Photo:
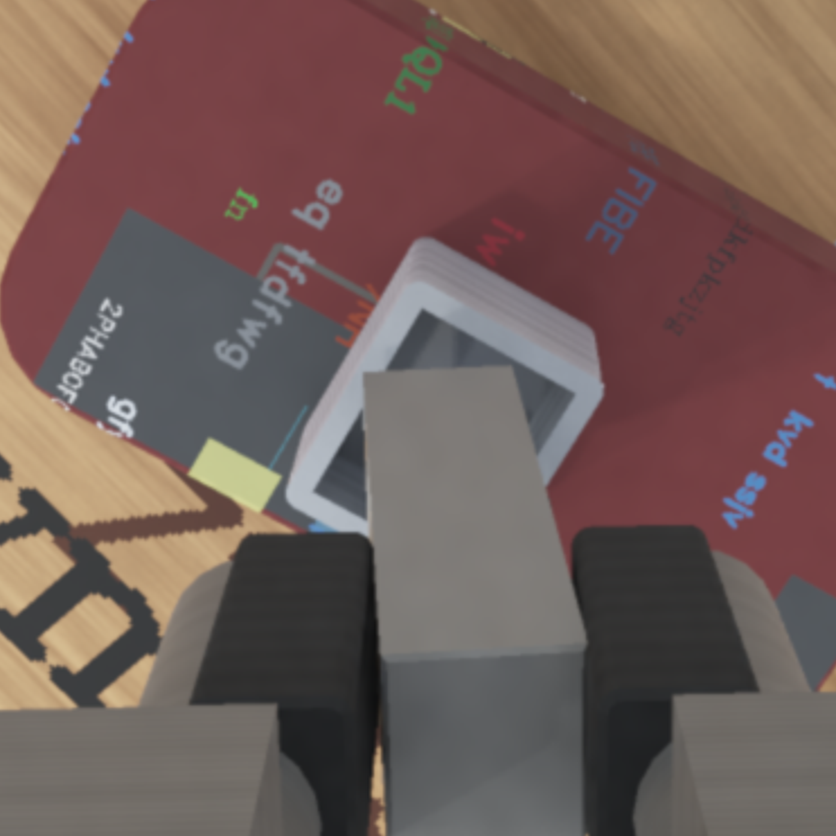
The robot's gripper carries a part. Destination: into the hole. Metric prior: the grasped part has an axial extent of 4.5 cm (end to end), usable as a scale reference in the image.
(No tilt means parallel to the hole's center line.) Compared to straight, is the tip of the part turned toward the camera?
Yes
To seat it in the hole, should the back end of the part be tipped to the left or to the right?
left
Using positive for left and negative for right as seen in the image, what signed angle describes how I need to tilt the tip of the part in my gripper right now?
-5°
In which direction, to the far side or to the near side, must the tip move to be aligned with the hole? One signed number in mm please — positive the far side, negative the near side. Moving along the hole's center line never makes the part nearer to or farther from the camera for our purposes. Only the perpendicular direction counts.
-0.5
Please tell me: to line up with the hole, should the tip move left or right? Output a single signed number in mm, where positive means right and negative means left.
0.2
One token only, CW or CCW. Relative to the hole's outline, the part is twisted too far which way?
CCW
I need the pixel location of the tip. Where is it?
(439, 458)
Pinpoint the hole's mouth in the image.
(443, 443)
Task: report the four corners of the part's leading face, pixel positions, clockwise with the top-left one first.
(362, 370), (511, 363), (513, 542), (368, 549)
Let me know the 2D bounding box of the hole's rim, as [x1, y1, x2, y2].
[312, 307, 576, 573]
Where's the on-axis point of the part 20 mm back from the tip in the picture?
(456, 571)
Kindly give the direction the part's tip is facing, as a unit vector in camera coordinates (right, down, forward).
[-0.09, -0.32, 0.94]
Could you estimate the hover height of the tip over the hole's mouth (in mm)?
2.1
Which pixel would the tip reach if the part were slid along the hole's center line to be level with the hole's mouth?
(439, 449)
